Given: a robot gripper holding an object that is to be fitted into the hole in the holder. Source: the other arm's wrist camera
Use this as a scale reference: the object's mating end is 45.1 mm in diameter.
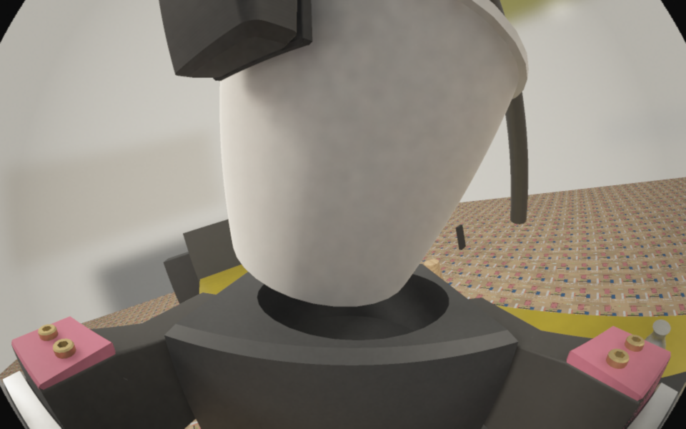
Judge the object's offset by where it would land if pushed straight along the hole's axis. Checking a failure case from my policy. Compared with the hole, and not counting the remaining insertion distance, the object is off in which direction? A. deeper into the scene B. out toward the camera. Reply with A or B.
A
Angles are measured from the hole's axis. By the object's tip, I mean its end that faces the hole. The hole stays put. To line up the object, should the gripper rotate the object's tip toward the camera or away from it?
Rotate the tip 17° toward the camera.
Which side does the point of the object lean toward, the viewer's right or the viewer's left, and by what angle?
The viewer's left, 12°
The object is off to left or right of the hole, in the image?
Left
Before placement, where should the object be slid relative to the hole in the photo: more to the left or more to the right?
It should be slid more to the right.
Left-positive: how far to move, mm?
-7.9 mm
